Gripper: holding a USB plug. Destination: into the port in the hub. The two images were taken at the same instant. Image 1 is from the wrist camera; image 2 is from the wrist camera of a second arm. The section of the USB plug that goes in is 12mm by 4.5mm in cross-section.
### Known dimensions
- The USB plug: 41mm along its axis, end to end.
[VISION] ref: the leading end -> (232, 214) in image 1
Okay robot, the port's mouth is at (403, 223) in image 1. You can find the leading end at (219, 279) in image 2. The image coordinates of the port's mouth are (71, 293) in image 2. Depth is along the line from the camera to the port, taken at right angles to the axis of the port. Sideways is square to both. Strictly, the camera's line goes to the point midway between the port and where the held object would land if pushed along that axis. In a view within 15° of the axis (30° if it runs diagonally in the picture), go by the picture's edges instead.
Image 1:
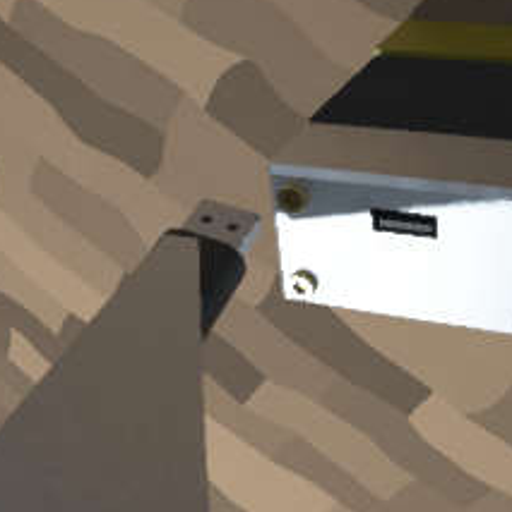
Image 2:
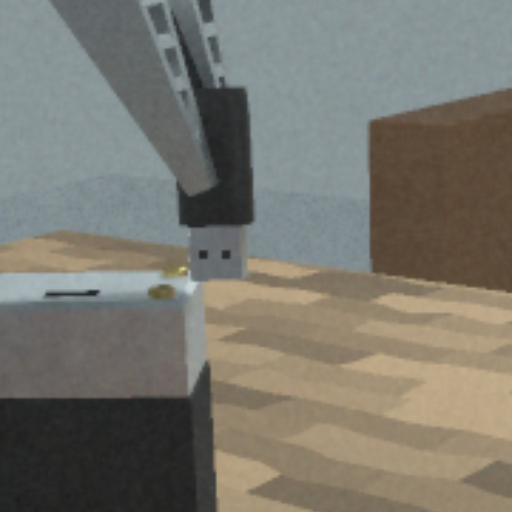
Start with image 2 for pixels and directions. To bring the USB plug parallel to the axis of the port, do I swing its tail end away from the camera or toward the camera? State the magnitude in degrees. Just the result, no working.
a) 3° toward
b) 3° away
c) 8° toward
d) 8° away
c

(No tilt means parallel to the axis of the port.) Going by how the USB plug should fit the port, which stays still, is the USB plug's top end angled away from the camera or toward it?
The top end is angled 8 degrees away from the camera.

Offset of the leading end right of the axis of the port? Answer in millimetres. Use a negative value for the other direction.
+33

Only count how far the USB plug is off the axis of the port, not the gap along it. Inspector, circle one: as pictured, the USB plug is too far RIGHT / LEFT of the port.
Right

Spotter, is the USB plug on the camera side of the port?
Yes

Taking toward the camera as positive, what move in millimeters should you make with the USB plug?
-5 mm

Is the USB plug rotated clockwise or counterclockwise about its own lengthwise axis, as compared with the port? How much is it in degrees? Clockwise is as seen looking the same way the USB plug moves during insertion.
13° clockwise

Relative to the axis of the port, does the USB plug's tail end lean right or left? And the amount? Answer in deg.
0°
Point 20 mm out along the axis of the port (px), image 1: (366, 283)
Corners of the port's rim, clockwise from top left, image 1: (370, 207), (437, 215), (437, 239), (371, 230)
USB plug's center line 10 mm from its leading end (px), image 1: (209, 246)
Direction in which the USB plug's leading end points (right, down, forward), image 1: [0.33, -0.58, 0.74]
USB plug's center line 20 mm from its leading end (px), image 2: (214, 187)
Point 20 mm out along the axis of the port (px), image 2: (64, 204)
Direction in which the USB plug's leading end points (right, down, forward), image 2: [0.05, 0.98, 0.19]
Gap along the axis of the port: 2 mm
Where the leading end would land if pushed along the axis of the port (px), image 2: (220, 289)
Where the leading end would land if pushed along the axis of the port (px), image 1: (237, 209)
